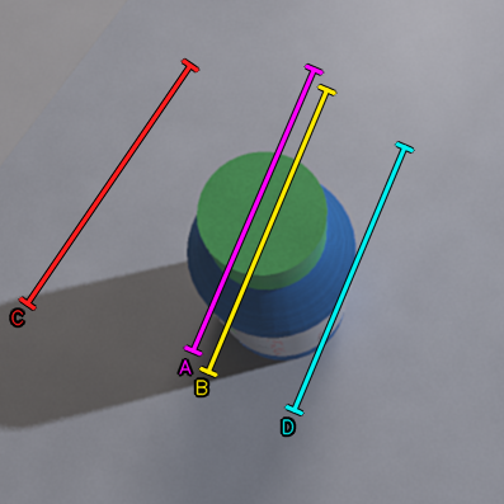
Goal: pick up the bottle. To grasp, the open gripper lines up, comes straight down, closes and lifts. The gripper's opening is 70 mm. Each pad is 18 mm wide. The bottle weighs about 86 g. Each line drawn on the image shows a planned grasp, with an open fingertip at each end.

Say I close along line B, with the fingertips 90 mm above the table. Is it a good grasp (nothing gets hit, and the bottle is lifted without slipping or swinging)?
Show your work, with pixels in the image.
Open fingertips: [208, 371] and [326, 89]
Way in: clear.
The fingers overlap it by 5 mm from their tips.
Width at the pads: 27 mm
Once gripped, the pads press on it head-on.
Weight: about 86 g
Center of mass: [277, 271], 2 mm horizontally from the middle of where it's gripped
The pads can hold that.
Answer: Yes
